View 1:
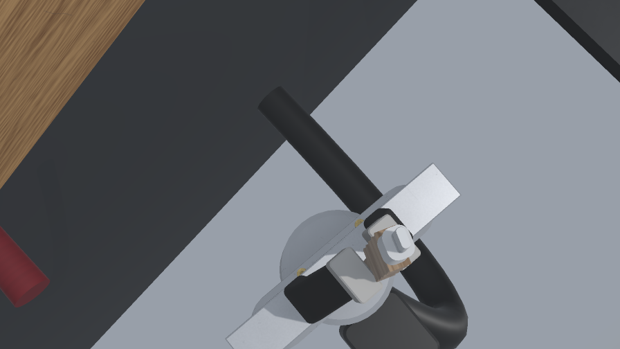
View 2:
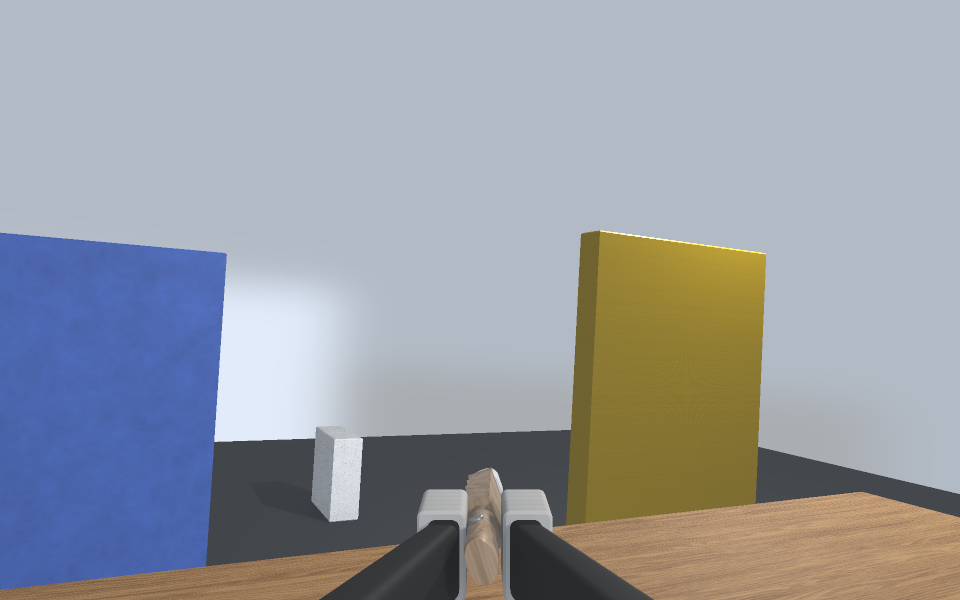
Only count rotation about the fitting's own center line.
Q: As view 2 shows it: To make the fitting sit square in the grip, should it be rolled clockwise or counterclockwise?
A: clockwise
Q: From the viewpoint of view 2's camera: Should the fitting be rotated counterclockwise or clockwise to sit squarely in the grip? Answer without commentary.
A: clockwise
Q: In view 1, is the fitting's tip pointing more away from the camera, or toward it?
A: toward
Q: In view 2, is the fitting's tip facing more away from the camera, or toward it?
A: away
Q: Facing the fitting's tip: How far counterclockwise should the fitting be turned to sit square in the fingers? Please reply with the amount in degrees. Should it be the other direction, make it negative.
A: 19
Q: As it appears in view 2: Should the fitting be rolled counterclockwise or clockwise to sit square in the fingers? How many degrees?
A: clockwise, 19°
